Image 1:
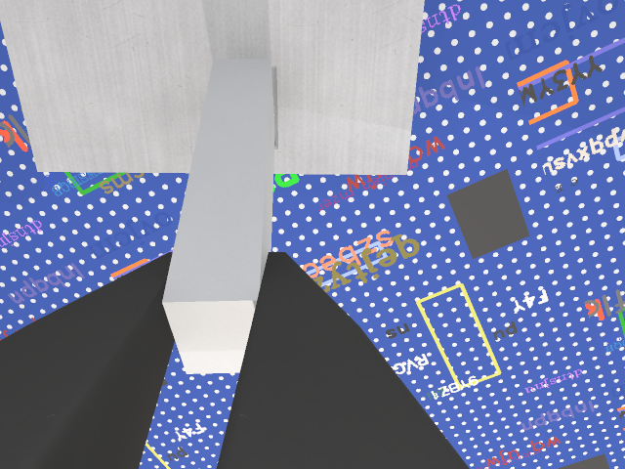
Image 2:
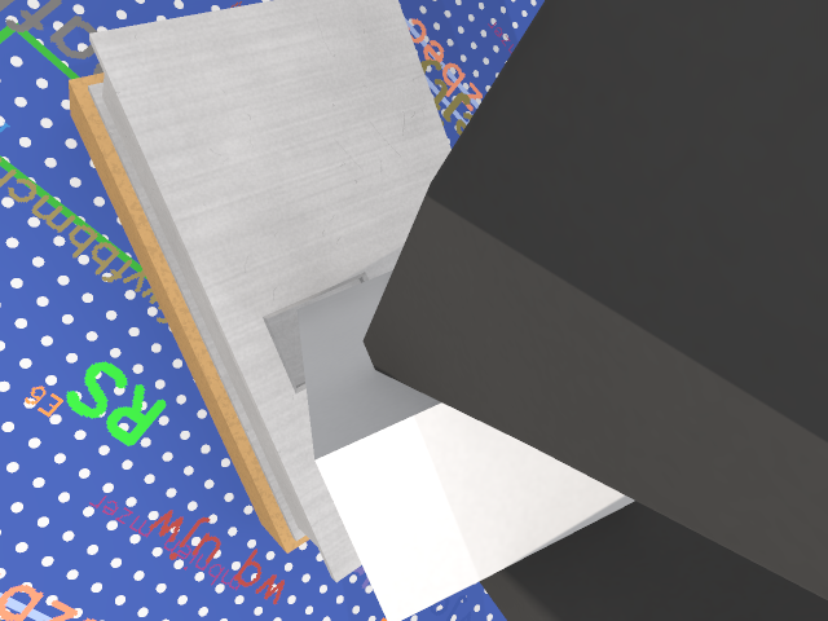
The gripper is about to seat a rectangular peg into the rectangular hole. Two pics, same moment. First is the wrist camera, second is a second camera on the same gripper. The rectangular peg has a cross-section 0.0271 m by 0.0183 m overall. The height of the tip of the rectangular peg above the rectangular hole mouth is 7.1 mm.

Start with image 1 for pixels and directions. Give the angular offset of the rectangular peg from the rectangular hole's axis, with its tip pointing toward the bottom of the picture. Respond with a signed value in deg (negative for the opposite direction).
-19
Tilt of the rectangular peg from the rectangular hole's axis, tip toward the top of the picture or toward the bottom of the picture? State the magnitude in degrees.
up, 19°
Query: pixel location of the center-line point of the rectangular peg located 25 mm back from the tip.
x=241, y=140
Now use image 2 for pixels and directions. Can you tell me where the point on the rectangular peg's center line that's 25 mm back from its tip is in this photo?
x=377, y=341
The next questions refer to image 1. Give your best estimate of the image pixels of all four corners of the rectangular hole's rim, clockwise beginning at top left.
x=219, y=68, x=273, y=69, x=275, y=146, x=224, y=146
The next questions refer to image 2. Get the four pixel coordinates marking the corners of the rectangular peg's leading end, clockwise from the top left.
x=296, y=309, x=399, y=267, x=425, y=333, x=326, y=376
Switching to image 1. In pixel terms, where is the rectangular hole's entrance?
x=248, y=109
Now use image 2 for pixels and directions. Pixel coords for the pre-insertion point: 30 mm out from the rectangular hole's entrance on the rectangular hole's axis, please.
x=383, y=333
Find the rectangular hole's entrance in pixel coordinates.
x=331, y=330
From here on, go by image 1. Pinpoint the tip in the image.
x=246, y=96
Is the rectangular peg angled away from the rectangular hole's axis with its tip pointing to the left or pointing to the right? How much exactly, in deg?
left, 1°
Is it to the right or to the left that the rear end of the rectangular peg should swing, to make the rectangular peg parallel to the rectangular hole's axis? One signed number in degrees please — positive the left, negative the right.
1
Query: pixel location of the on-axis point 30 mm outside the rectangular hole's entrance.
x=238, y=132
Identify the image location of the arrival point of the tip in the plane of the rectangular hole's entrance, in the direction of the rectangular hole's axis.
x=248, y=92
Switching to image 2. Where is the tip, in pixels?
x=363, y=322
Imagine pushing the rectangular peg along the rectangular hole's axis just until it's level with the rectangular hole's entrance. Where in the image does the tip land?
x=351, y=321
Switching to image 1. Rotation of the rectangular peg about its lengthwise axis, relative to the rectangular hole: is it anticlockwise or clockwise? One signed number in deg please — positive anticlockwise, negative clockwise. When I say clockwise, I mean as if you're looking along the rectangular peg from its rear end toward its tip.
1
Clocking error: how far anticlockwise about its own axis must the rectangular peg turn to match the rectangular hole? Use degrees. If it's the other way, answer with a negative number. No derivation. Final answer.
-1
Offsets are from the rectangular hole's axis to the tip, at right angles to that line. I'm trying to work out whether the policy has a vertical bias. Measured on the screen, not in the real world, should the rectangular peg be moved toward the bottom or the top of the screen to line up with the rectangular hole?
Bottom
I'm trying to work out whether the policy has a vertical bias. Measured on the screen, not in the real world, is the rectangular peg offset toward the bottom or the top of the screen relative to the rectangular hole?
Top
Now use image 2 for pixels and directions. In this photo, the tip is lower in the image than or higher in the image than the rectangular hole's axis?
higher
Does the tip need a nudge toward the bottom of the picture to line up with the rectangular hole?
yes
